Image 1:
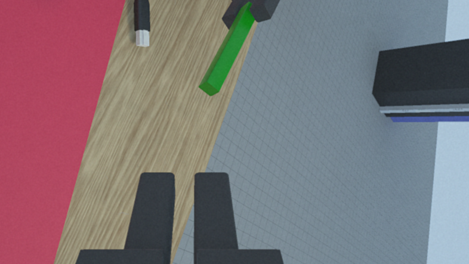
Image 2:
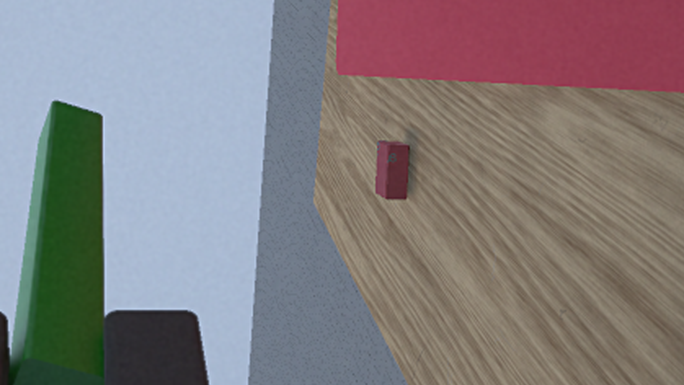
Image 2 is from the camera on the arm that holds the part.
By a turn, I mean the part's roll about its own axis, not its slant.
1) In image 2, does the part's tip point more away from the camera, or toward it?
away
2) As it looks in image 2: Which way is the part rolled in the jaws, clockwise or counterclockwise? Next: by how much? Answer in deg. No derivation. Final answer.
clockwise, 18°
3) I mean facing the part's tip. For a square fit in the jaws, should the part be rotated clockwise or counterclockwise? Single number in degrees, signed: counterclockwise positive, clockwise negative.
-18
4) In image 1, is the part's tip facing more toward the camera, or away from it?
toward
